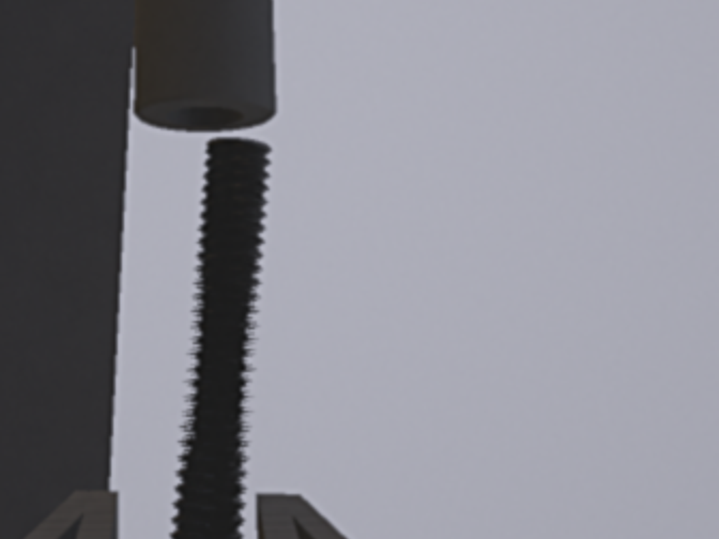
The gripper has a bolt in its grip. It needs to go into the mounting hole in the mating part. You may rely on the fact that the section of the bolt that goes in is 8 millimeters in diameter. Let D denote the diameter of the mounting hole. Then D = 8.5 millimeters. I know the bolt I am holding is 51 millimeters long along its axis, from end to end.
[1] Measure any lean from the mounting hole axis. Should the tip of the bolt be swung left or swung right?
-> It should be swung left.

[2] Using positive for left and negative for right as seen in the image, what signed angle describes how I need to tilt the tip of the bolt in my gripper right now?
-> 6°

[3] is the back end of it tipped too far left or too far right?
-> left

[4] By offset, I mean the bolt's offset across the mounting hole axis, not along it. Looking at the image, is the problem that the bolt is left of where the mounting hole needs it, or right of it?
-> It's right of it.

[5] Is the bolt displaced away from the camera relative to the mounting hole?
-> Yes

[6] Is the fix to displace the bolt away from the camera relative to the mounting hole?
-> No
